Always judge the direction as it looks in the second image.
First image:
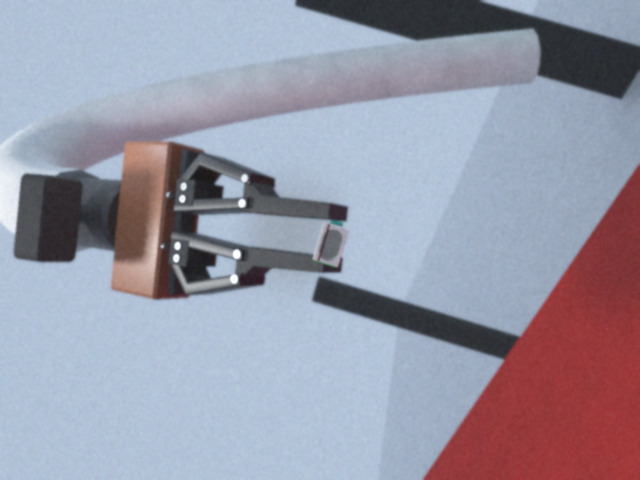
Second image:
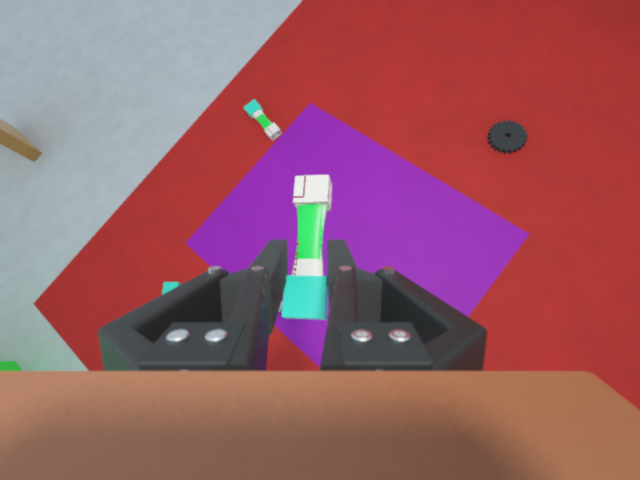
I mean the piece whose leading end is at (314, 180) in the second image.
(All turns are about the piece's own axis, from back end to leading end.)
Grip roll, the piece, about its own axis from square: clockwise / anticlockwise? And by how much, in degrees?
Anticlockwise, 11°
